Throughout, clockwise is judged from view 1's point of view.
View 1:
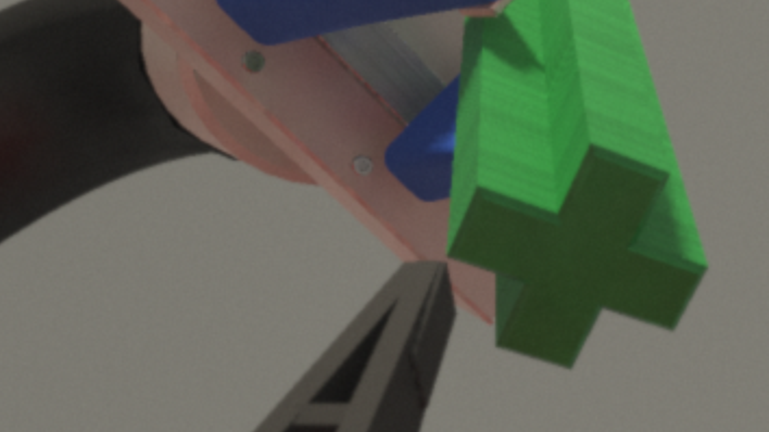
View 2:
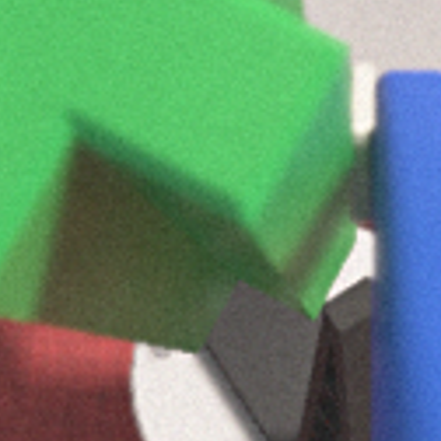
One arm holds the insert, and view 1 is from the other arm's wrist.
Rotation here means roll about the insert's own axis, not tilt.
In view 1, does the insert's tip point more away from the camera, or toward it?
toward

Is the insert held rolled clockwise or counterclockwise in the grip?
counterclockwise
